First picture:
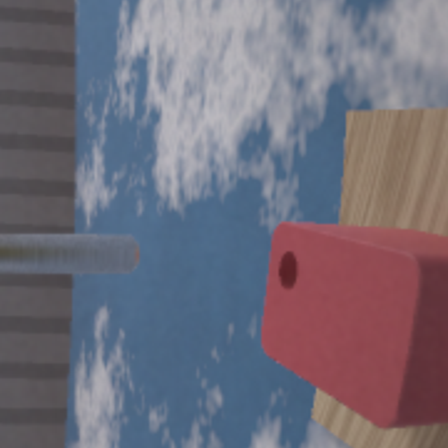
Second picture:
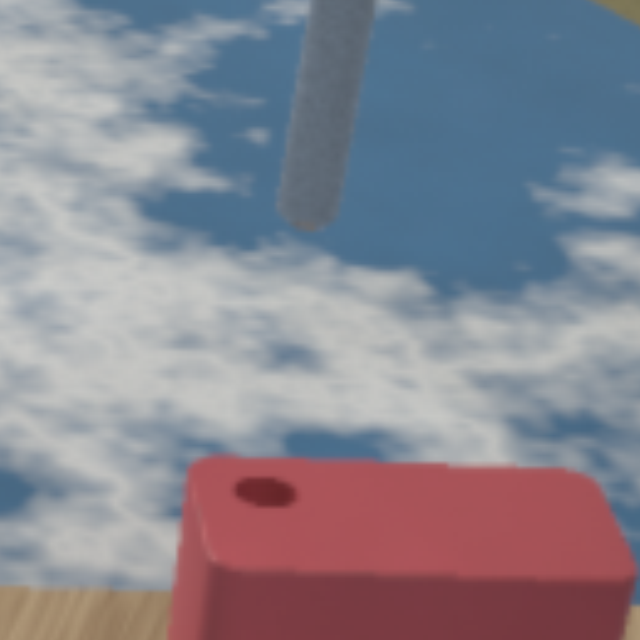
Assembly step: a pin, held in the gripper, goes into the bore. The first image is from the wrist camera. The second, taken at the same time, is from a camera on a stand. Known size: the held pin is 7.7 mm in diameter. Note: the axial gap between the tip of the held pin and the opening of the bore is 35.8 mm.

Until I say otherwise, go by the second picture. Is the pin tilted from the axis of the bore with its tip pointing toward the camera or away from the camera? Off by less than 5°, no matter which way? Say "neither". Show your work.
Tip at [305, 221]
20 mm back along its center line: [332, 63]
If it were straight, that would be at [327, 60]
The difference has a component of 1.6 px toward the camera
At about 3.0 px/mm, that's 1.6 / 3.0 = 0.5 mm
Its tail end leans asin(0.5 / 20) = 1° that way, so its tip points away from the camera
Final answer: neither
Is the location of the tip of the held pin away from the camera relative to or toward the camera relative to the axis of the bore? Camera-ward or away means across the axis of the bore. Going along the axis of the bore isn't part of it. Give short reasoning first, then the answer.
The second picture: tip at [305, 221], bore at [266, 492]
The first picture: tip at [135, 254], bore at [288, 270]
Let g be the gap along the axis, d the offset away from the second picture's camera, and s the offset to the right in the second picture
s ≈ 0.3 mm
In the second picture it looks 32.9 mm out along the axis: 0.89 g + 0.46 d = 32.9
In the first picture it looks -2.2 mm across the axis (down is positive): -0.94 d + 0.35 s = -2.2
Solving: g = 35.7 mm, d = 2.5 mm
Final answer: Away
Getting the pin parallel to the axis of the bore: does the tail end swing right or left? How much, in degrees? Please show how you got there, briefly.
Tip at [305, 221]
20 mm back along its center line: [332, 63]
If it were straight, that would be at [327, 60]
The difference has a component of 5.4 px right
At about 8.47 px/mm, that's 5.4 / 8.47 = 0.6 mm
Its tail end leans asin(0.6 / 20) = 2° that way, so its tip points left
Final answer: Left, 2°
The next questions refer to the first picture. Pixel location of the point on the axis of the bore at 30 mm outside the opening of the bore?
[160, 266]
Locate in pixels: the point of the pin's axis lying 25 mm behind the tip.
[12, 253]
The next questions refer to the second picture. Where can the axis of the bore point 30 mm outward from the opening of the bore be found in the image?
[296, 273]
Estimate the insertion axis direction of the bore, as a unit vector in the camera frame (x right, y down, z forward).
[-0.09, 0.79, 0.61]
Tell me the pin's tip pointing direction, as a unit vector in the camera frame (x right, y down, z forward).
[-0.12, 0.77, 0.63]
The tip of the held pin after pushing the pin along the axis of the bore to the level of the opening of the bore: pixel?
[269, 483]
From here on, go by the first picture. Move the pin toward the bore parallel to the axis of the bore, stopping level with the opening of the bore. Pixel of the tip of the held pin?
[291, 260]
